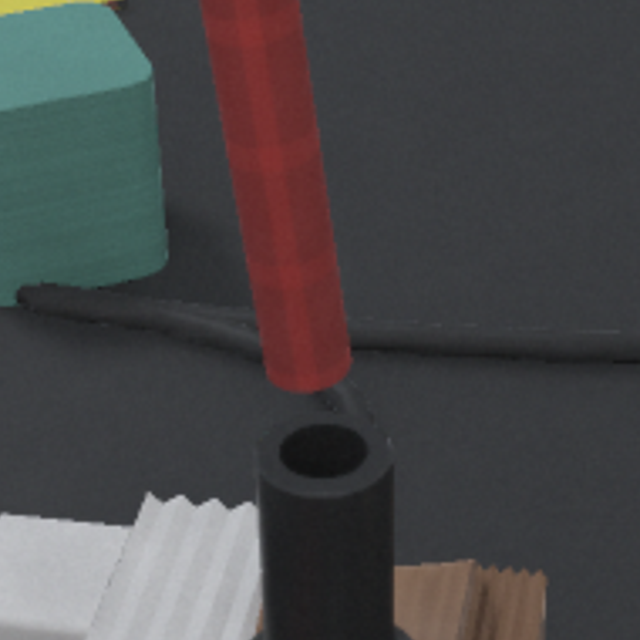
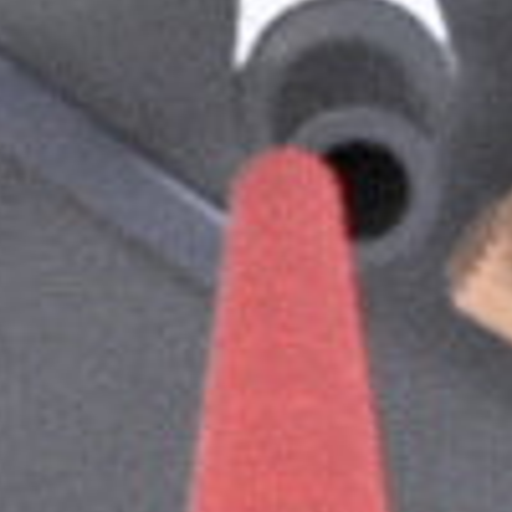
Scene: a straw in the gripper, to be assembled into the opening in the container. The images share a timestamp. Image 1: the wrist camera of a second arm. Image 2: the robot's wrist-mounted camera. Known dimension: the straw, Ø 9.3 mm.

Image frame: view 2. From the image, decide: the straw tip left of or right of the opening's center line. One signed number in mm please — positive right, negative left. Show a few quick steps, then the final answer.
Leading end at (285, 201), opening at (357, 191)
Gap along the axis ≈ 17.9 mm
Pushed straight in, it lands at (285, 150)
Its miss has a component of 70.3 px left
Scale that way ≈ 10.48 px/mm
Offset = 70.3 / 10.48 = 6.7 mm
Final answer: -6.7

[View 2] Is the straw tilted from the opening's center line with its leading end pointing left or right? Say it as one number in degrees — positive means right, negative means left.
0

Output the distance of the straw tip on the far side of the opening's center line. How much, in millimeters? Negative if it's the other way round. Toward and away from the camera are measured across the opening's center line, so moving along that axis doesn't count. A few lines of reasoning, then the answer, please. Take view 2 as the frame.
View 2: leading end at (285, 201), opening at (357, 191)
View 1: leading end at (308, 365), opening at (323, 450)
Let g be the gap along the axis, d the offset away from view 2's camera, and s the offset to the right in view 2
s ≈ -6.7 mm
In view 2 it looks 0.2 mm out along the axis: 0.27 g + 0.96 d + 0.06 s = 0.2
In view 1 it looks 9.3 mm out along the axis: 0.79 g + 0.25 d + 0.56 s = 9.3
Solving: g = 17.9 mm, d = -4.4 mm
Final answer: -4.4

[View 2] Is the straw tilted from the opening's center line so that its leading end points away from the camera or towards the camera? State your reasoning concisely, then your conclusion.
If it were straight, the straw would be seen about 16° from end-on
It's seen about 10° from end-on
Its rear end leans 16 - 10 = 6° towards the camera, so its leading end points away from the camera
Final answer: Away

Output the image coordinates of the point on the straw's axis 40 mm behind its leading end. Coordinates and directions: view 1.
(255, 39)

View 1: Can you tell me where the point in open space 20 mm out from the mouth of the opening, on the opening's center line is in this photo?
(319, 308)

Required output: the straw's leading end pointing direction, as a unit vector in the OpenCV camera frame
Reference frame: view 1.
[0.10, 0.79, 0.60]

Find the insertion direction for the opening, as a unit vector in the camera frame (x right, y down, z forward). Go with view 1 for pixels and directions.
[0.00, 0.82, 0.57]

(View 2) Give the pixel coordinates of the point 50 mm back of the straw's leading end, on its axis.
(285, 330)

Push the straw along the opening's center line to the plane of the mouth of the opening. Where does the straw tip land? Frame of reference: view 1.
(313, 494)
